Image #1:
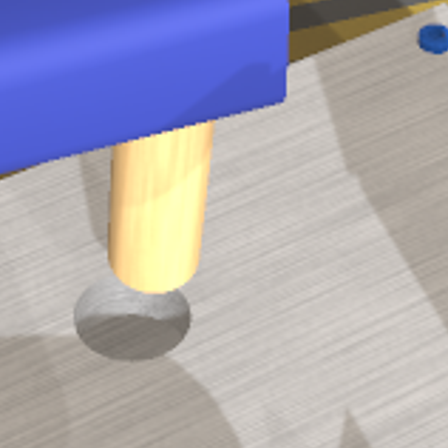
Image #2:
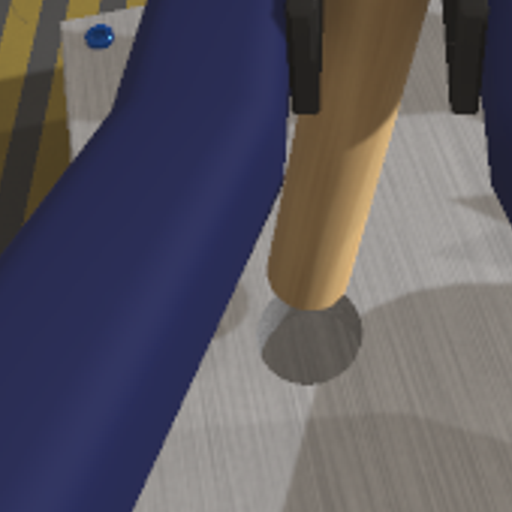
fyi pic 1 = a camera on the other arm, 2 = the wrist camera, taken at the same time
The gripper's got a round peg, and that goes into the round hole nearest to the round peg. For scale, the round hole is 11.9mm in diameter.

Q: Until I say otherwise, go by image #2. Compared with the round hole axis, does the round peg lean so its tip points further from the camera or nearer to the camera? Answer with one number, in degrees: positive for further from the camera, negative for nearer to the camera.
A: +1

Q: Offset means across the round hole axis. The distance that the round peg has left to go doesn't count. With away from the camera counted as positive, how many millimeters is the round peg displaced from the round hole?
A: 2.2 mm

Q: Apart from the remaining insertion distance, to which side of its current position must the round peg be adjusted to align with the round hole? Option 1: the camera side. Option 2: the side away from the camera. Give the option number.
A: 1
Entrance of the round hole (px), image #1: (132, 316)
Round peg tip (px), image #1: (153, 253)
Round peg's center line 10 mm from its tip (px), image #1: (158, 194)
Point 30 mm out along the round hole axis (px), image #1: (131, 94)
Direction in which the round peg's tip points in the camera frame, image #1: [-0.07, 0.55, 0.83]
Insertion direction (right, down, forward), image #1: [-0.03, 0.68, 0.74]
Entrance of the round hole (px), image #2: (309, 332)
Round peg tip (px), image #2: (308, 271)
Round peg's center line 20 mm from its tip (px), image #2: (335, 158)
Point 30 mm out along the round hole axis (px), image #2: (300, 166)
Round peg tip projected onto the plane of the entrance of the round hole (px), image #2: (310, 314)
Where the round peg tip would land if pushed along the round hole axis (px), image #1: (153, 312)

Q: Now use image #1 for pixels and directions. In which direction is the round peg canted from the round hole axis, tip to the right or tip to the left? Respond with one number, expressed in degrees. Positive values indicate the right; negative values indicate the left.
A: -2

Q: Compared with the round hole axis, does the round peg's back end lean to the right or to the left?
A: Right
